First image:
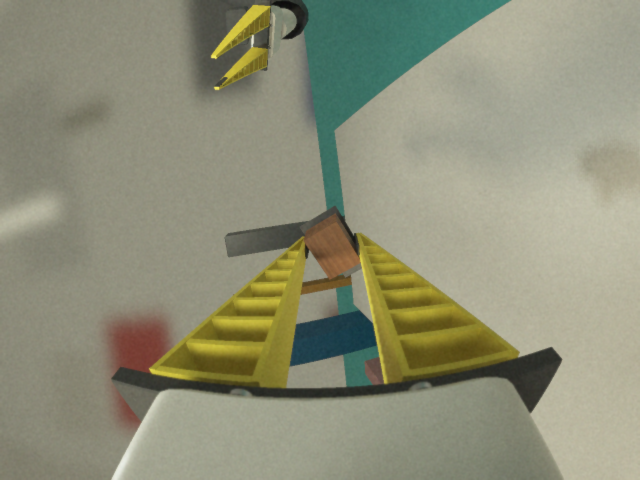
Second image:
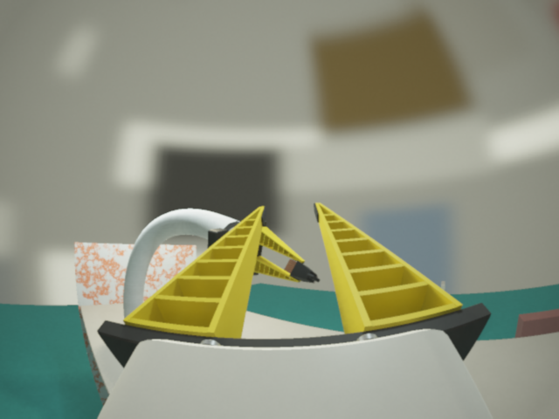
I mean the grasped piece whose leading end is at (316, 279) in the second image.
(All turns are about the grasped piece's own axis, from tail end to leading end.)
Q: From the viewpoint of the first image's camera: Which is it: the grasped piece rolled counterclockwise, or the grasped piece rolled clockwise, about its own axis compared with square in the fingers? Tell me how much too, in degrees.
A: 27° counterclockwise
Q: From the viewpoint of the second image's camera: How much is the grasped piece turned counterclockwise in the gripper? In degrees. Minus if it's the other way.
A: -27
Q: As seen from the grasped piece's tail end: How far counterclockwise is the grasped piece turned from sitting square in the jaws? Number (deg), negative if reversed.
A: 27
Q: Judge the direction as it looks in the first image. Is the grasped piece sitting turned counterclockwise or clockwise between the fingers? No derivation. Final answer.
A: counterclockwise
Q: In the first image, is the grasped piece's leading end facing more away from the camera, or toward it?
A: away
